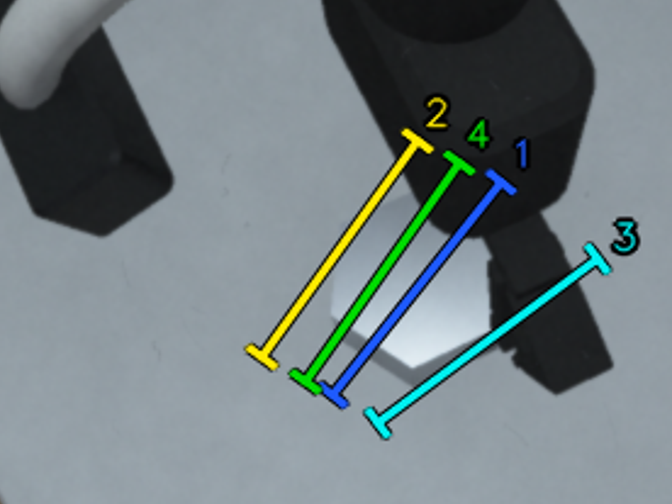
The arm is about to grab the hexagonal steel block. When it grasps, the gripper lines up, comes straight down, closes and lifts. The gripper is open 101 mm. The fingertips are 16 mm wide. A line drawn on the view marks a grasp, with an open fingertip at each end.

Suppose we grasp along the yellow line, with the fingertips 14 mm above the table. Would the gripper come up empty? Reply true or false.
true
